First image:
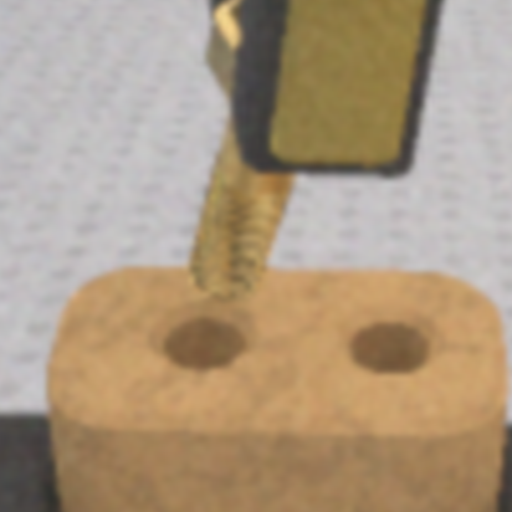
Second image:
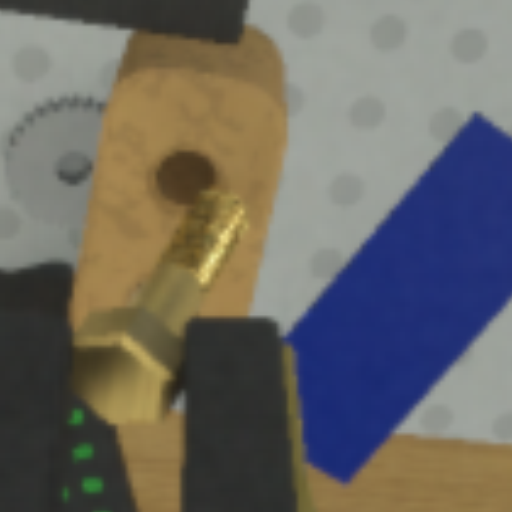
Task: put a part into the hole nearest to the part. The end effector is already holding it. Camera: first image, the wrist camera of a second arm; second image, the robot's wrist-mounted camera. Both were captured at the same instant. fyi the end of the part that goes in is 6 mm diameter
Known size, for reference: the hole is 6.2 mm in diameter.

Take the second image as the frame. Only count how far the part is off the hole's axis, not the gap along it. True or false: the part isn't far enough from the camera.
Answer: False
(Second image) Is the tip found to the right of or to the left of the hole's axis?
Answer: Right
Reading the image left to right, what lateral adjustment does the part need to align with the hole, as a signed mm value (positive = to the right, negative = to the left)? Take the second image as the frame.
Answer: -4.0 mm
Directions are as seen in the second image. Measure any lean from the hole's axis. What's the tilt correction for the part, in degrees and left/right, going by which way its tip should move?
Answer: 16.6° left
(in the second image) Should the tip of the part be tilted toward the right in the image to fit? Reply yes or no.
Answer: no
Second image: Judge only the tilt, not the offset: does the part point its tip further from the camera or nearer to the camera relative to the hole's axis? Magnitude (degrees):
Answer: Nearer, 12.1°
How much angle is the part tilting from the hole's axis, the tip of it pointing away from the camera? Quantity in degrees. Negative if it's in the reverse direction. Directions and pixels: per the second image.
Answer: -12.1
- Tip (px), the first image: [224, 273]
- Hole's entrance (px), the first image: [203, 334]
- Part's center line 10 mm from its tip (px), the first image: [248, 194]
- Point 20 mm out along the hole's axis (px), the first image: [191, 110]
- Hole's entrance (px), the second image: [186, 182]
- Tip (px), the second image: [222, 211]
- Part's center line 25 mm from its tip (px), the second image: [126, 366]
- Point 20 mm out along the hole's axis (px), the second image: [174, 269]
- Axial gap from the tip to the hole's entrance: 2.7 mm
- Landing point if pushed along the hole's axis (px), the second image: [223, 201]
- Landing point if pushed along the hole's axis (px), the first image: [225, 300]
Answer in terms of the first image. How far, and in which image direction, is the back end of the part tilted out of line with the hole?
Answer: 11.2° to the right
